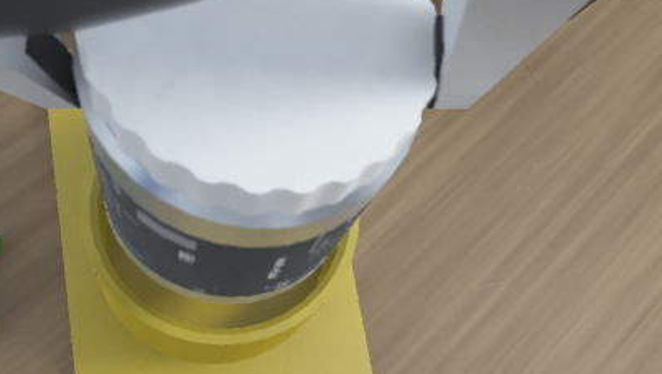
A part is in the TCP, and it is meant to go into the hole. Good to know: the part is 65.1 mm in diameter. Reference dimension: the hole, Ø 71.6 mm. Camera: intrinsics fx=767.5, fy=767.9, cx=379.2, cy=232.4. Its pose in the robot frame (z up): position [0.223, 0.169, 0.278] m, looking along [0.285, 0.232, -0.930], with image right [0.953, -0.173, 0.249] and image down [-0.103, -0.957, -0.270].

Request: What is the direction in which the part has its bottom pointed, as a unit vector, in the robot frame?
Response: [-0.01, 0.00, -1.00]
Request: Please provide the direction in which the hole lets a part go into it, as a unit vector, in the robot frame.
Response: [0.00, 0.00, -1.00]
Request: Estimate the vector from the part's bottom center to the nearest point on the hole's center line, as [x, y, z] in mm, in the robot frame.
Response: [0.0, 0.1, 0.0]
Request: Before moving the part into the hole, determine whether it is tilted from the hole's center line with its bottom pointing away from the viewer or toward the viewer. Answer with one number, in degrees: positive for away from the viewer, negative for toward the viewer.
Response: 0
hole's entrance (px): x=225, y=207
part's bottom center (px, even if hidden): x=229, y=188
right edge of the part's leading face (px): x=337, y=211
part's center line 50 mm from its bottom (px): x=247, y=110
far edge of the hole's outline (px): x=247, y=99
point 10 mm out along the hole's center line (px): x=227, y=196
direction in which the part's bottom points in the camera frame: [-0.26, 0.27, 0.93]
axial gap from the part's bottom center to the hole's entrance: 17.4 mm
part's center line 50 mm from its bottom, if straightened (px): x=245, y=111
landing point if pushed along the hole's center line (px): x=225, y=207
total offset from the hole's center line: 0.1 mm
